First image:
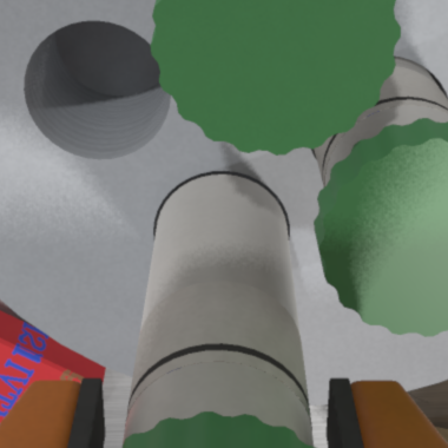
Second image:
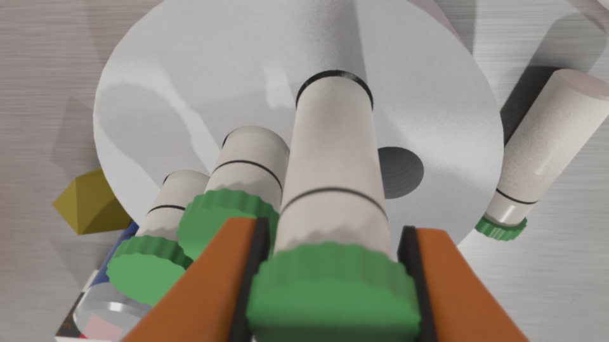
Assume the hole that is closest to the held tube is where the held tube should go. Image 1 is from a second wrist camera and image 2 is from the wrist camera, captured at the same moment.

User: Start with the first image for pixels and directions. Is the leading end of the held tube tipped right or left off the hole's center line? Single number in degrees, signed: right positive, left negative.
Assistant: 0.8

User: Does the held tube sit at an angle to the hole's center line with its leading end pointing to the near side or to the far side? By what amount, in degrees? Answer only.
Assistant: Far side, 0.1 degrees
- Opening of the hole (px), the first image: [221, 232]
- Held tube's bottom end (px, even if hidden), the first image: [221, 230]
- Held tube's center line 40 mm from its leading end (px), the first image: [218, 410]
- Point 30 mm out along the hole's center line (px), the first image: [223, 356]
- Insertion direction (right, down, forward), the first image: [0.00, -0.41, 0.91]
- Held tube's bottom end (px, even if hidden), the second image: [333, 108]
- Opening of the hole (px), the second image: [334, 106]
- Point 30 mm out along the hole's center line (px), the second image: [331, 181]
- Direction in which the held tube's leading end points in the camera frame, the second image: [0.06, -0.63, 0.77]
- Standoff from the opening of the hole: 0.3 mm
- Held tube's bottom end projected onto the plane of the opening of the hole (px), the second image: [333, 108]
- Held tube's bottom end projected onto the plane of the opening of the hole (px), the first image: [221, 229]
